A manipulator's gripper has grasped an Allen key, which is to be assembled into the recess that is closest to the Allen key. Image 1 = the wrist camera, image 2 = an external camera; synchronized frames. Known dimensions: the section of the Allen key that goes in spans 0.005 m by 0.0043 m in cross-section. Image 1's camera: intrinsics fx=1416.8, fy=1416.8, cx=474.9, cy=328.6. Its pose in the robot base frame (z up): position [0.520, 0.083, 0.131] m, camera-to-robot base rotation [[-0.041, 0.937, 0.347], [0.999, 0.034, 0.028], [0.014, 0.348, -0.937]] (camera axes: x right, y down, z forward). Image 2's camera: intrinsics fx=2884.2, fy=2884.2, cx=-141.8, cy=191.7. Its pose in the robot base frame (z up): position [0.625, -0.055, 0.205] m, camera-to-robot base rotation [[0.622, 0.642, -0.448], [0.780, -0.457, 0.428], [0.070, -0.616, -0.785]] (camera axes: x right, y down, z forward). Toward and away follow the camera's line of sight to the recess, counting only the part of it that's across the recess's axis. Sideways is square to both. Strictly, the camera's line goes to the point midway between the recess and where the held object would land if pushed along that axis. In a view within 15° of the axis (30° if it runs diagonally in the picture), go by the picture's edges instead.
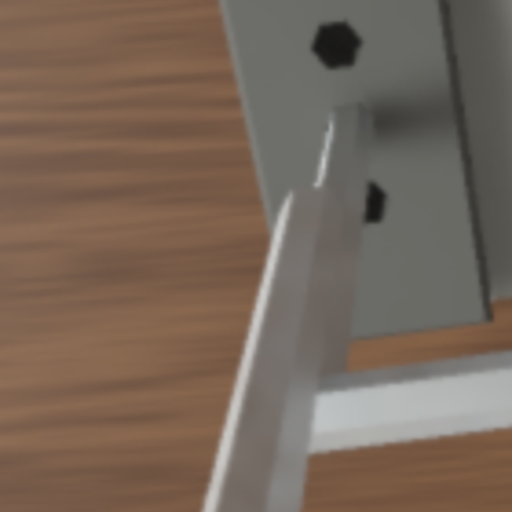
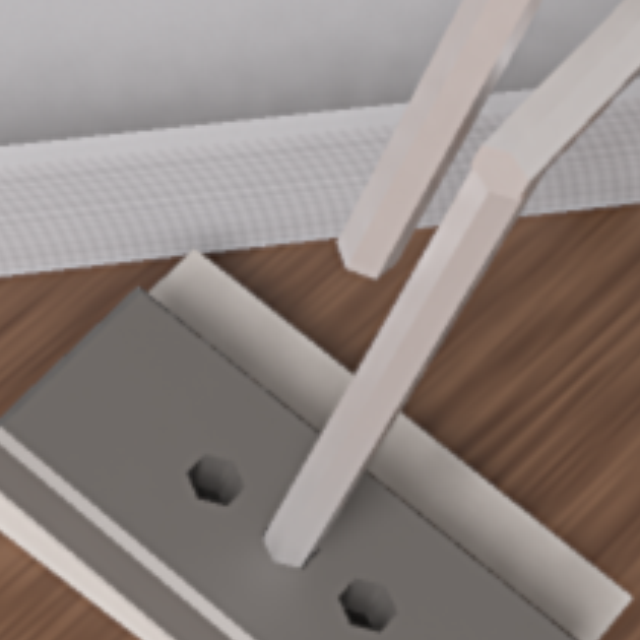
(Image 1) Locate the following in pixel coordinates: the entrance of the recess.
(337, 45)
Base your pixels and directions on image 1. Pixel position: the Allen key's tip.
(312, 210)
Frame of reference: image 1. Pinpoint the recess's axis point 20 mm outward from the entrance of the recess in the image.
(323, 102)
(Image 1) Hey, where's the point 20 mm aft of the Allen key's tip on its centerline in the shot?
(290, 321)
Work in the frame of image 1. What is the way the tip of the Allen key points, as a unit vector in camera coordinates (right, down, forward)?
[-0.03, -0.44, 0.90]
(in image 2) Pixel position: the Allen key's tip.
(365, 254)
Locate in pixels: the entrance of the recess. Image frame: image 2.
(215, 479)
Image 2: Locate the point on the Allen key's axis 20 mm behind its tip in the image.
(443, 109)
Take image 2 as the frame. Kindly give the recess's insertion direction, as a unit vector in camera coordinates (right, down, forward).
[-0.15, 0.56, 0.82]
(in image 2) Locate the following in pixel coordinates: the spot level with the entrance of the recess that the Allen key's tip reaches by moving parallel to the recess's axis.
(236, 495)
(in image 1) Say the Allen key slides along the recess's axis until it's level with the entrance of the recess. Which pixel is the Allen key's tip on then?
(342, 67)
